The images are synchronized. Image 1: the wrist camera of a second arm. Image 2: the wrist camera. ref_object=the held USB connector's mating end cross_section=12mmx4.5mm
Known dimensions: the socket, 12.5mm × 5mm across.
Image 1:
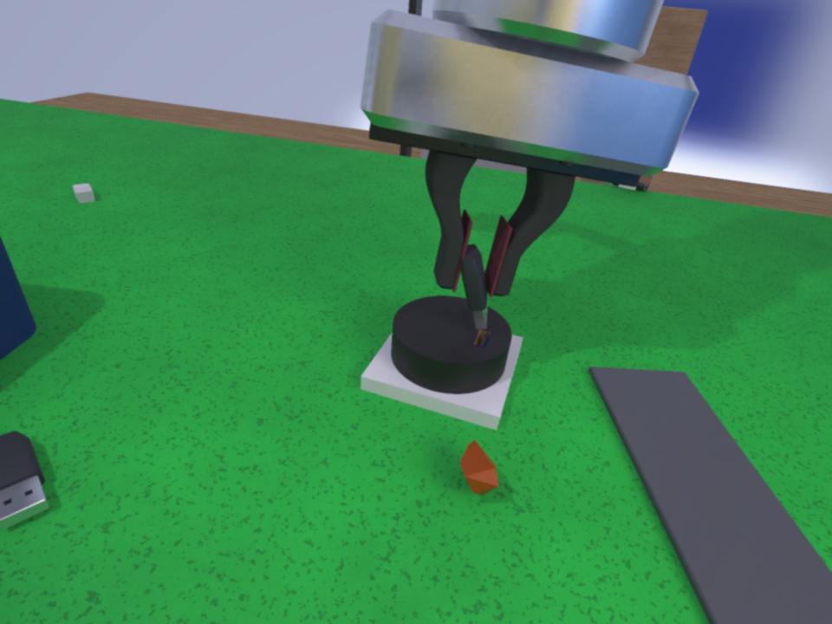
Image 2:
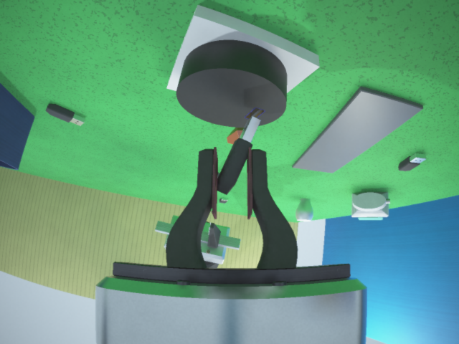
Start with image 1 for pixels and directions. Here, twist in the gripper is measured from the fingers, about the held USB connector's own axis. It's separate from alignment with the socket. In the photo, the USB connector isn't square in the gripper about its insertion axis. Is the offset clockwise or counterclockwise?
Clockwise

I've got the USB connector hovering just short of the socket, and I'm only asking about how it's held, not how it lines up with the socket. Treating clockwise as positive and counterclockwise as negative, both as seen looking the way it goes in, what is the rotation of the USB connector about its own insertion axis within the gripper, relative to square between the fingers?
9°

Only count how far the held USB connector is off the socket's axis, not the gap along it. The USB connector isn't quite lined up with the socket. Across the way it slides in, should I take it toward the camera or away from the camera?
toward

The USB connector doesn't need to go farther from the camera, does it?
No, it doesn't.

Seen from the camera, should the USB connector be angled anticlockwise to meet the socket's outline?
No

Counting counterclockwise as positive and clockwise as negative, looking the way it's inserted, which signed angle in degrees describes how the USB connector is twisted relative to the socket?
11°

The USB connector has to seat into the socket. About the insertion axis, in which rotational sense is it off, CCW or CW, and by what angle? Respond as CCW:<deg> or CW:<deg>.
CCW:11

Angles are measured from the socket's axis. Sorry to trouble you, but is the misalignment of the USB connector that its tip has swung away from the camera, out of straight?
Yes

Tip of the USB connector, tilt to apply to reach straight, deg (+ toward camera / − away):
16°

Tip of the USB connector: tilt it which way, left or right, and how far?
14° to the left

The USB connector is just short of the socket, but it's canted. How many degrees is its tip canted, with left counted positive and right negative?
-14°

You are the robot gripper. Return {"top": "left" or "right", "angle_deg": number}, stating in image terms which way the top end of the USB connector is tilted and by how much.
{"top": "left", "angle_deg": 14}

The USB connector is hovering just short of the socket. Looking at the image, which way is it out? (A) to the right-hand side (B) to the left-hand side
B
